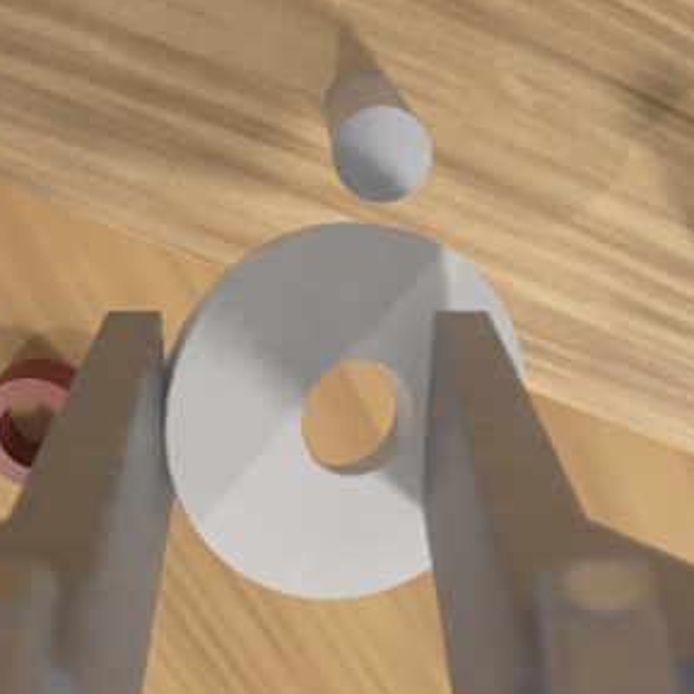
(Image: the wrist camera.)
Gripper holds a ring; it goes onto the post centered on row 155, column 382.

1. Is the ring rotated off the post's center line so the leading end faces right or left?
Left
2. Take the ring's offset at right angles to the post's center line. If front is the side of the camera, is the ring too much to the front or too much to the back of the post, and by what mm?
Too much to the back, 23.2 mm.
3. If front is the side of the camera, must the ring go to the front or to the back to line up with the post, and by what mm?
To the front, 23.2 mm.
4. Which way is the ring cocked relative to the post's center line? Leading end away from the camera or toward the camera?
Away
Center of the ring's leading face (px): (342, 409)
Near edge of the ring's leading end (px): (298, 228)
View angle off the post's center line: 12 degrees
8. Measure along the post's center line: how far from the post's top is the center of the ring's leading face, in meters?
Hard to tell when looking along the axis: probably 0.0000 to 0.0100 m. A look from the side would settle it.
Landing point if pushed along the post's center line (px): (339, 380)
